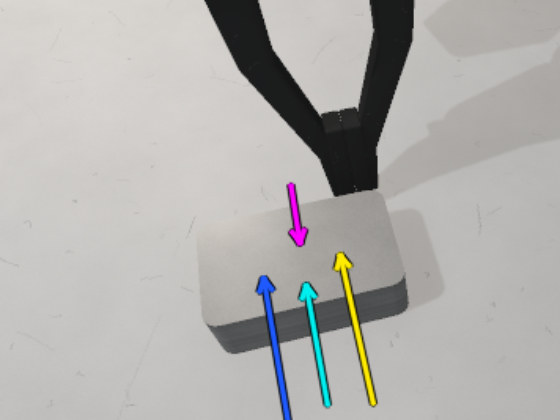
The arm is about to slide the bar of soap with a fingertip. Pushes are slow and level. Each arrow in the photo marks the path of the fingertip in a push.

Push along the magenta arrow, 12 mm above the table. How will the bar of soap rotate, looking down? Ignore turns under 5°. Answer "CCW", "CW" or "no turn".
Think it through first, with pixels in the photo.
The push goes from [291, 185] to [300, 243].
In the photo, it goes mostly down.
The center of mass is at [304, 269].
The push's line passes through the center of mass.
Pushing down, through the center of mass, slides it with almost no turn.
Answer: no turn
